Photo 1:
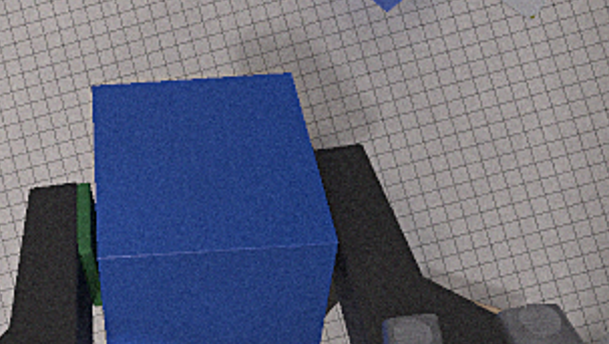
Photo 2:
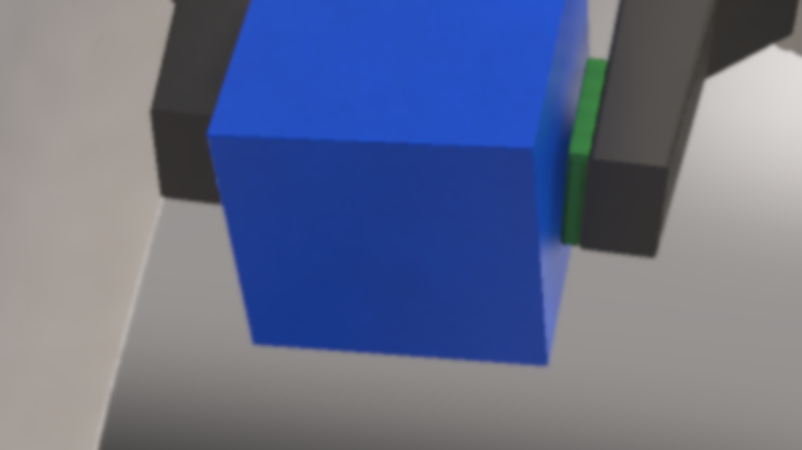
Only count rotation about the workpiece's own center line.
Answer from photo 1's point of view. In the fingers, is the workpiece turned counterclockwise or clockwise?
clockwise
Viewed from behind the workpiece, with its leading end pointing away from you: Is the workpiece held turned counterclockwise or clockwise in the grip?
clockwise
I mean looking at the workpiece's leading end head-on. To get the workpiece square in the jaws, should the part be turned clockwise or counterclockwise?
clockwise
